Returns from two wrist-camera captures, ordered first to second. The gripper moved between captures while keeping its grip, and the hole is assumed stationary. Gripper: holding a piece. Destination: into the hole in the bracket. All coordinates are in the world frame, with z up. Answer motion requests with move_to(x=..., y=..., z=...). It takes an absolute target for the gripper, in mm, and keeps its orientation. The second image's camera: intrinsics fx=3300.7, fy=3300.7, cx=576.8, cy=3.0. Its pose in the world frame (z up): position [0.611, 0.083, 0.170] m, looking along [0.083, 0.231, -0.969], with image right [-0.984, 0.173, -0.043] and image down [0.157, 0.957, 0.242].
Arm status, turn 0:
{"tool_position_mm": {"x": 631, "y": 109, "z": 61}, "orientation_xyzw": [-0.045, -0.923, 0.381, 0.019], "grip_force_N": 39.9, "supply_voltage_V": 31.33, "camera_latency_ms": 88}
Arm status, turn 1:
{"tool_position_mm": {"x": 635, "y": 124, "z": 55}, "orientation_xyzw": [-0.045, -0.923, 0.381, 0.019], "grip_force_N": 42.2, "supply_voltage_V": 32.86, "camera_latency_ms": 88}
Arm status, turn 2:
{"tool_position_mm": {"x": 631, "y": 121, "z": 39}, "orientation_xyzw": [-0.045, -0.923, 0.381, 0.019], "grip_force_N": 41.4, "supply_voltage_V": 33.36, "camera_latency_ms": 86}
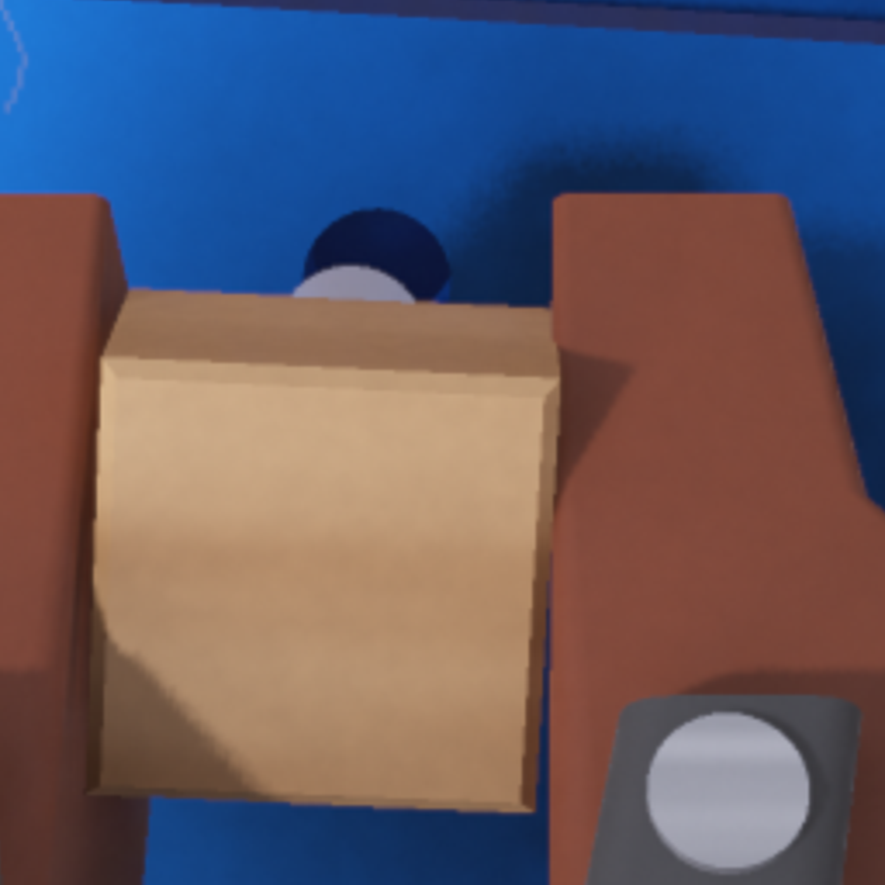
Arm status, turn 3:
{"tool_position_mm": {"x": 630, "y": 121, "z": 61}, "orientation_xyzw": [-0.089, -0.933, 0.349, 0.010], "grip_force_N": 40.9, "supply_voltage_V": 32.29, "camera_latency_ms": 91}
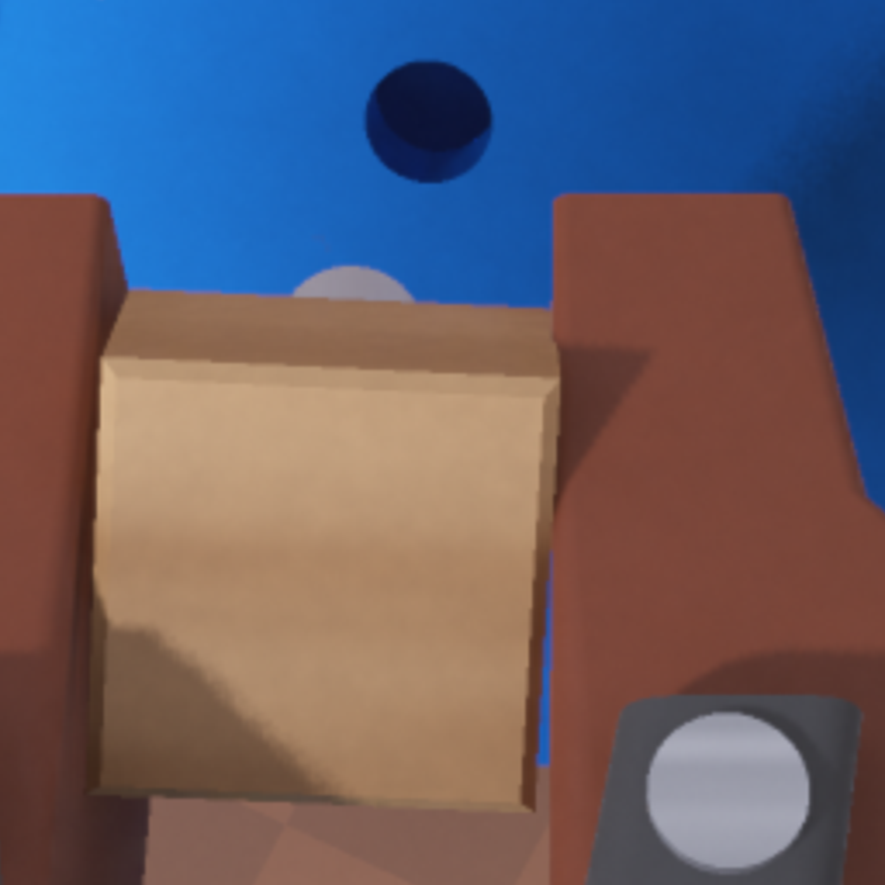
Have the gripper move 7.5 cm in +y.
move_to(x=630, y=196, z=61)

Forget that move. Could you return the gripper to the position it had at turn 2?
move_to(x=631, y=121, z=39)
